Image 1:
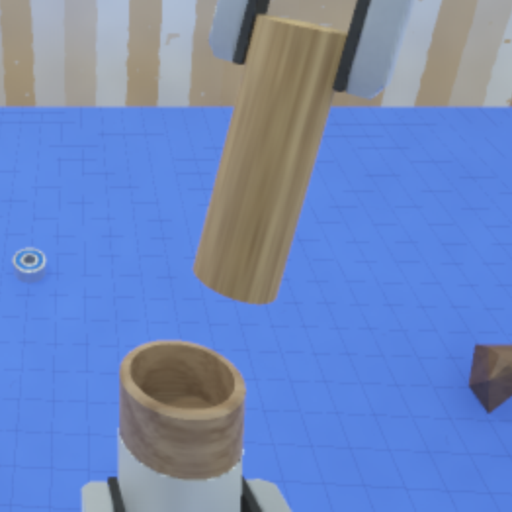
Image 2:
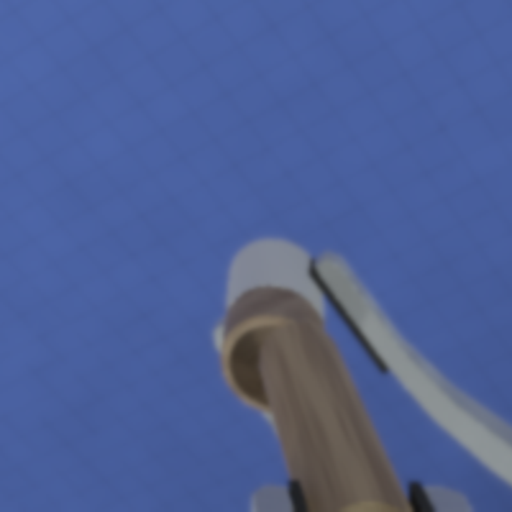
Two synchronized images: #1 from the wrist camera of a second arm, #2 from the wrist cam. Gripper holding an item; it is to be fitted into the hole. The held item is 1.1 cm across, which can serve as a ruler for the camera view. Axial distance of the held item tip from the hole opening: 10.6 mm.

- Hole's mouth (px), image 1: (181, 374)
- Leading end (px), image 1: (234, 280)
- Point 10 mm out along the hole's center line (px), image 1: (183, 303)
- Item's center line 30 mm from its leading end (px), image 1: (292, 65)
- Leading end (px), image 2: (299, 362)
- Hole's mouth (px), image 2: (274, 366)
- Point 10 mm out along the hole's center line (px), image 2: (273, 412)
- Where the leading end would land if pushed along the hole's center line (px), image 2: (298, 317)
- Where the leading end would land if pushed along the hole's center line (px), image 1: (230, 352)
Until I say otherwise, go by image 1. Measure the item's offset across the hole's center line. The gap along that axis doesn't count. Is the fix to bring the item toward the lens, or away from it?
Toward the lens, 6.6 mm.
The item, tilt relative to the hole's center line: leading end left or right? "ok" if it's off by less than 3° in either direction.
Left
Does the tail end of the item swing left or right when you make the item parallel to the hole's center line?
Left
